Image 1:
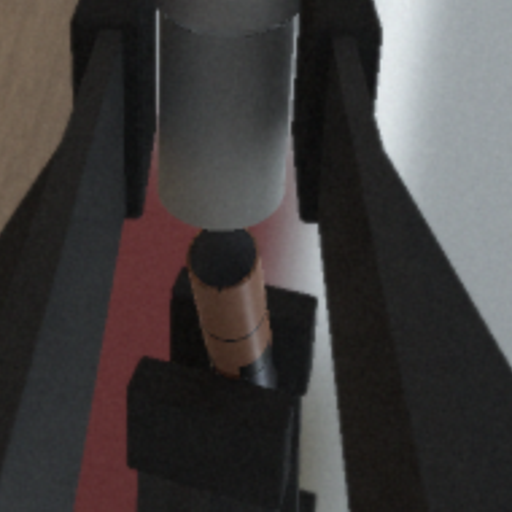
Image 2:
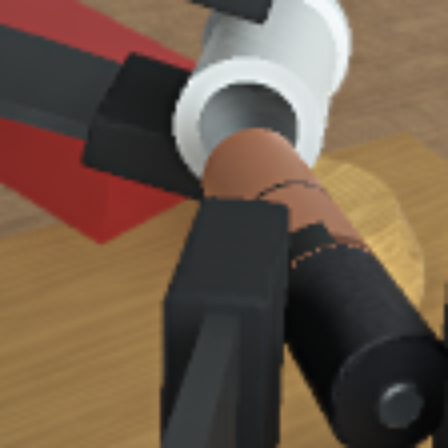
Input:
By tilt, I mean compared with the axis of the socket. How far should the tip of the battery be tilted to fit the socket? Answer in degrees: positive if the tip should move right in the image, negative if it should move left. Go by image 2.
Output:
+20°
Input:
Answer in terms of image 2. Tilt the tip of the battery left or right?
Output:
Right
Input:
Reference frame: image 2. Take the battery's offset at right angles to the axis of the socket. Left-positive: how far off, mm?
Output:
-2 mm
